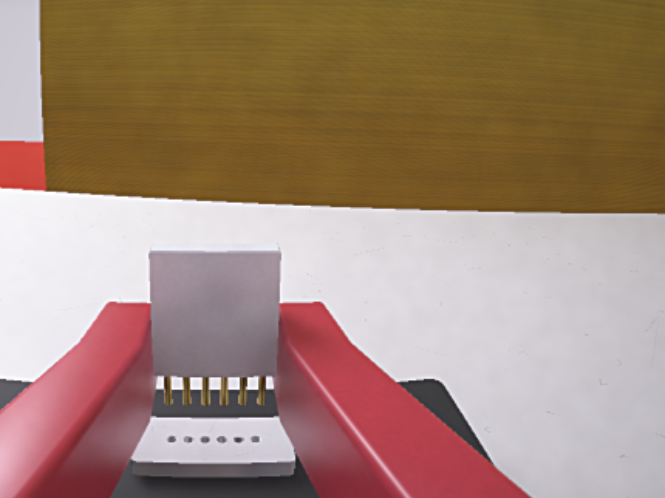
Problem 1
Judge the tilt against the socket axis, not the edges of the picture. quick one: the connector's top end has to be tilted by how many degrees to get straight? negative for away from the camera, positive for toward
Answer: +2°
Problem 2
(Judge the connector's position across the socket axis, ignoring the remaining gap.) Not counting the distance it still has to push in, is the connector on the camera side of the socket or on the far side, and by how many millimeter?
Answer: On the camera side, 5.5 mm.
